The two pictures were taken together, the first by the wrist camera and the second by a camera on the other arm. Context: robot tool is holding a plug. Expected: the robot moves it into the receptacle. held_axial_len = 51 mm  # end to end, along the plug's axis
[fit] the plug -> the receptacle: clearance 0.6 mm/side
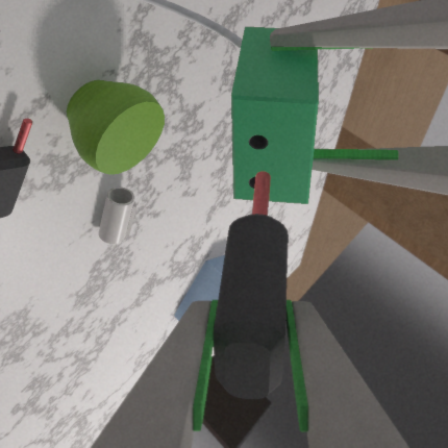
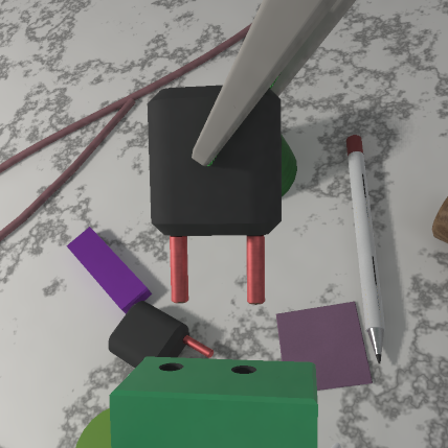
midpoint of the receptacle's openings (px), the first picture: (258, 163)
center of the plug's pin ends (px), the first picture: (262, 197)
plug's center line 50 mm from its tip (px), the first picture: (247, 367)
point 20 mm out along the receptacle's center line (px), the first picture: (252, 210)
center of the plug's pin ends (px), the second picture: (217, 302)
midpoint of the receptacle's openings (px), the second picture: (207, 368)
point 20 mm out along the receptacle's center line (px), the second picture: (205, 291)
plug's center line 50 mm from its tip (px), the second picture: (213, 95)
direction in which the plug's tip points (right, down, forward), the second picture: [0.02, 0.99, 0.11]
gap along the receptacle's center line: 17.8 mm
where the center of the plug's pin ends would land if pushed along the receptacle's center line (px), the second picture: (218, 372)
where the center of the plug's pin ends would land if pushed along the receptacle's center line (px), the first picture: (266, 156)

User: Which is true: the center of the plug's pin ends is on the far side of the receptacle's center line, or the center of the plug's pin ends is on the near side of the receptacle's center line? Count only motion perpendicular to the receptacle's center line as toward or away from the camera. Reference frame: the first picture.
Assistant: near side

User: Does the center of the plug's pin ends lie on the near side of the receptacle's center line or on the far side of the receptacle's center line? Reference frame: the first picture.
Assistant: near side
